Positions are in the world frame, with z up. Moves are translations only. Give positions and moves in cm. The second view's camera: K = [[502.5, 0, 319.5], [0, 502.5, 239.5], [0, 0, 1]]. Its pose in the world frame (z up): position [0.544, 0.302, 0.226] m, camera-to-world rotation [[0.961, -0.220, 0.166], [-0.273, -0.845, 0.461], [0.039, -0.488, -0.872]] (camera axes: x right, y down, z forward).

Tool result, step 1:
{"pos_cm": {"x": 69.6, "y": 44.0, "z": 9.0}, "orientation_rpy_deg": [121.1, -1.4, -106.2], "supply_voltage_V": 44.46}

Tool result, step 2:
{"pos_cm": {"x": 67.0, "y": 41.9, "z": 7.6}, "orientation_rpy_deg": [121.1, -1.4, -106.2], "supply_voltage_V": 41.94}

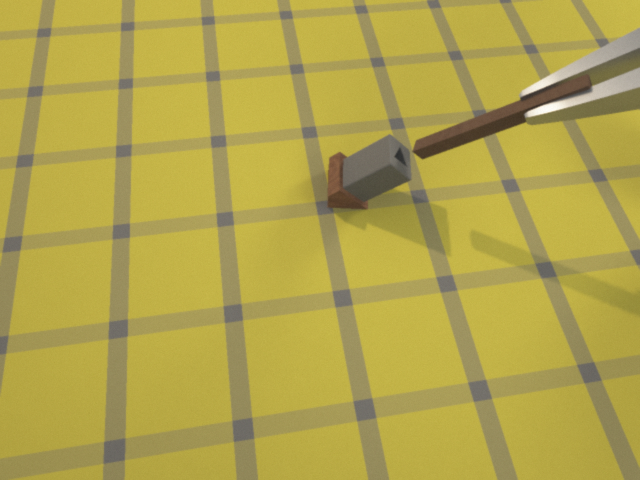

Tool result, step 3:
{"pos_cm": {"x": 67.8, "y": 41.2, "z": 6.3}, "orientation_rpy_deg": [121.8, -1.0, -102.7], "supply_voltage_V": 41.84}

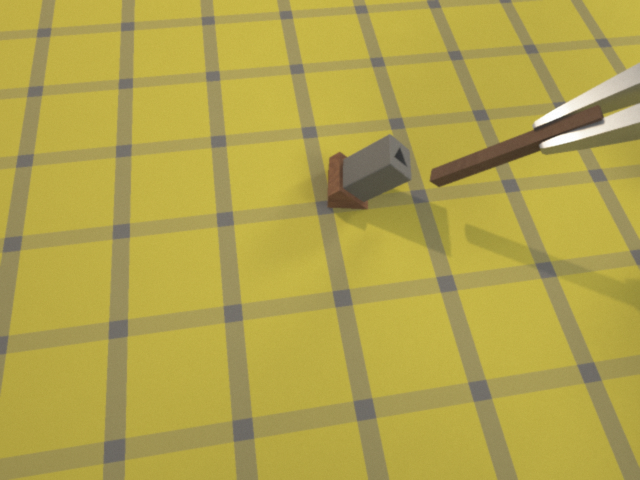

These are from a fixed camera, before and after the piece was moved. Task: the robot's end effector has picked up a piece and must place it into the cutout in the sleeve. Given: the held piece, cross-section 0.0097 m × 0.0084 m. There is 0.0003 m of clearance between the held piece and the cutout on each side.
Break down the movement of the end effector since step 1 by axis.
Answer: {"x": -1.8, "y": -2.8, "z": -2.7}
